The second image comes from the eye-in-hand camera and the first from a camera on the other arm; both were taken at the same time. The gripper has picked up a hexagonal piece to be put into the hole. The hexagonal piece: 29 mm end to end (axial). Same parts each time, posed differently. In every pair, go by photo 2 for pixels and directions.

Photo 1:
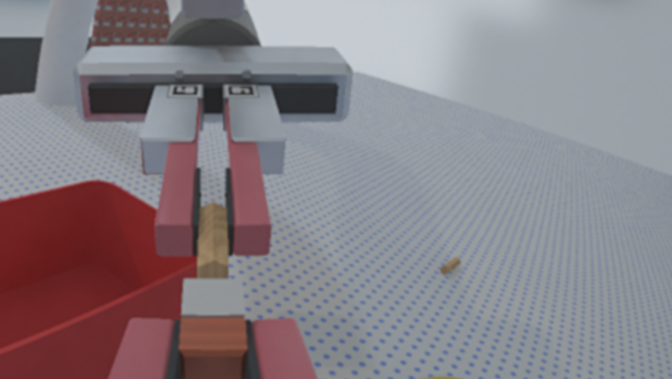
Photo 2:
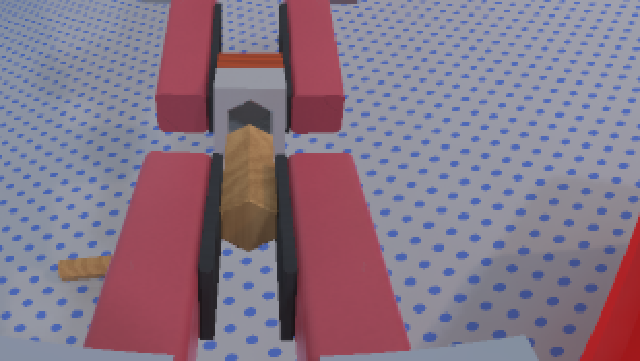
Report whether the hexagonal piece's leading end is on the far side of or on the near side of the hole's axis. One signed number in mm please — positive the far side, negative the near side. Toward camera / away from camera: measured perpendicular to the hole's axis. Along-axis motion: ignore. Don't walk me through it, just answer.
0.0
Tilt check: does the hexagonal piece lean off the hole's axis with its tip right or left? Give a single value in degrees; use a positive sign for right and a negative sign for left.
0
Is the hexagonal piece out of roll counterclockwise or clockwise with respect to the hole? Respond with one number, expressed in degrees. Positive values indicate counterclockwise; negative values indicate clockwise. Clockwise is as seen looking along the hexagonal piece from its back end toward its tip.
0
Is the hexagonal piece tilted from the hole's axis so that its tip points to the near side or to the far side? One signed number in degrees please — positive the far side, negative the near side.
0
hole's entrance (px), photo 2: (249, 124)

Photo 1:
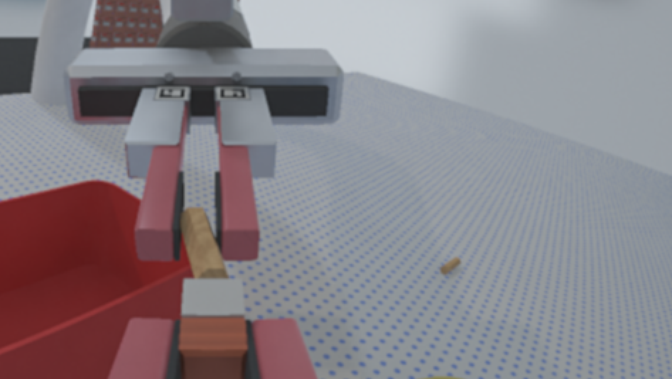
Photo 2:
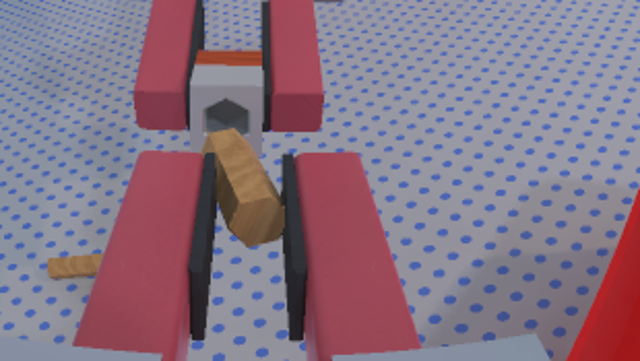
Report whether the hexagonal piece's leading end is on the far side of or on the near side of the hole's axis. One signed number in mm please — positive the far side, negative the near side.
1.6
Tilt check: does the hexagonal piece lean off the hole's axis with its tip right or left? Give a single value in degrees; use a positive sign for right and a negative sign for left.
-12
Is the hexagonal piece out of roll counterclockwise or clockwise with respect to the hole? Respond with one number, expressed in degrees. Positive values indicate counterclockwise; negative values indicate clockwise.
-21
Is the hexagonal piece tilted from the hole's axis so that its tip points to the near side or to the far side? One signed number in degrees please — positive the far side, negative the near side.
4
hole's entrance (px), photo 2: (226, 122)
